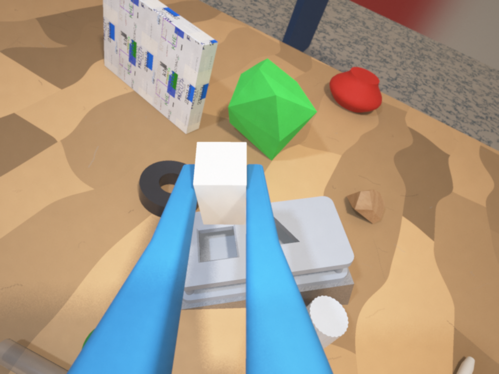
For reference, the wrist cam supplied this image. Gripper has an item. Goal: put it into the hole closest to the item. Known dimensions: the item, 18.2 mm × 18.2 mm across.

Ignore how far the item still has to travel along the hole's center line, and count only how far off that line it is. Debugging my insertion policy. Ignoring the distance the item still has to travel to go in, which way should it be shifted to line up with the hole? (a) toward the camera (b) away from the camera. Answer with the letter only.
b
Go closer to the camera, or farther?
Farther.
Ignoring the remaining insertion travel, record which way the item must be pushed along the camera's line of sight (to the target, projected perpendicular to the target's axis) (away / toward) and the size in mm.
Away, 10.1 mm
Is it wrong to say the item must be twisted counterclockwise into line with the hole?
No
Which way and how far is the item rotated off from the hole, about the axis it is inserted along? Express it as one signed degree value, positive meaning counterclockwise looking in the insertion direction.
-8.2°
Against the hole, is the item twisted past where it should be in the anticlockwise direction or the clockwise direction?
clockwise
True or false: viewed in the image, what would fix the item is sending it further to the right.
False
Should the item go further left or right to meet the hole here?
left
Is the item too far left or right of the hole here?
right
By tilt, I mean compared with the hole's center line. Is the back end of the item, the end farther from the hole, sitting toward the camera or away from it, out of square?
Toward the camera
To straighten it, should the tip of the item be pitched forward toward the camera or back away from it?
The tip should be pitched forward toward the camera.
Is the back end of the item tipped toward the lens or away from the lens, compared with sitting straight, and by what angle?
Toward the lens, 11.4°
